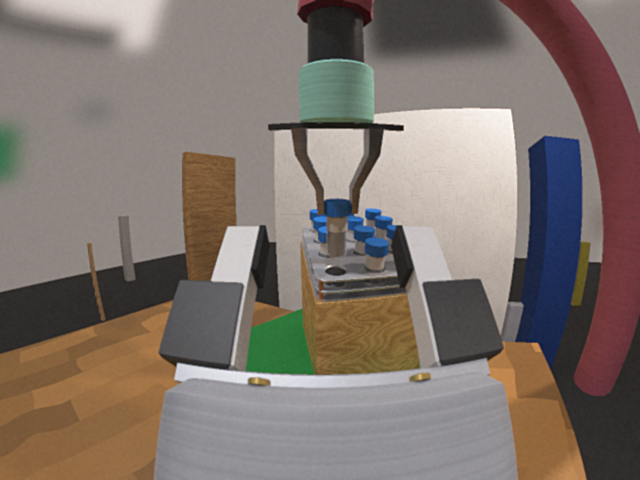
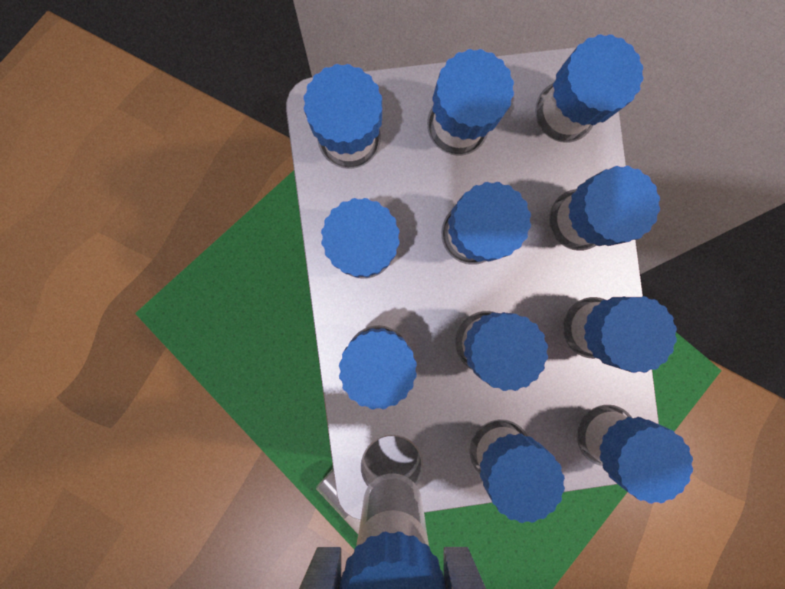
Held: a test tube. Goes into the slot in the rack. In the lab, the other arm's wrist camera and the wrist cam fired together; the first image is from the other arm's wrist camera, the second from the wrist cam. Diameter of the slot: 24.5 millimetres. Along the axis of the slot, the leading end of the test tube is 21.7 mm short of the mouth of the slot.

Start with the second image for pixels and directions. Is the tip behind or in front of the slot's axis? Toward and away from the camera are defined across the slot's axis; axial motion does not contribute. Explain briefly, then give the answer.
The second image: tip at (392, 501), slot at (392, 466)
The first image: tip at (336, 254), slot at (335, 270)
Let g be the gap along the axis, d the offset away from the second image's camera, and s the offset to the right in the second image
s ≈ -0.8 mm
In the second image it looks 12.0 mm out along the axis: 0.37 g + 0.93 d + 0.01 s = 12.0
In the first image it looks 17.2 mm out along the axis: 0.89 g - 0.45 d + 0.08 s = 17.2
Solving: g = 21.6 mm, d = 4.3 mm
=> behind
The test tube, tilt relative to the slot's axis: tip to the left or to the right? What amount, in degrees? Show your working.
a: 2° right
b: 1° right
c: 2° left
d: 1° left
Tip at (392, 501)
30 mm back along its center line: (392, 549)
If it were straight, that would be at (395, 549)
The difference has a component of 3.3 px to the left
At about 3.37 px/mm, that's 3.3 / 3.37 = 1.0 mm
Its tail end leans asin(1.0 / 30) = 2° that way, so its tip points to the right
=> a
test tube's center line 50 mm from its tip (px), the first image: (336, 208)
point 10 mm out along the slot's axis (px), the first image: (336, 262)
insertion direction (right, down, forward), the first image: [-0.02, 0.93, 0.36]
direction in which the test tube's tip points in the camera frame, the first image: [0.01, 0.93, 0.36]
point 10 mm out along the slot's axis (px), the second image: (392, 476)
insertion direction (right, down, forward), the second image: [-0.03, 0.00, 1.00]
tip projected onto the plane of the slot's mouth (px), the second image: (390, 477)
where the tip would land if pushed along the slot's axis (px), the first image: (335, 272)
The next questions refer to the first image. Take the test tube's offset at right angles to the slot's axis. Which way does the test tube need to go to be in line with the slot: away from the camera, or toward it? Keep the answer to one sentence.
It needs to go away from the camera.
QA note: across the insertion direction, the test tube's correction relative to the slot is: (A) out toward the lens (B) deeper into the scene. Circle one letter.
B
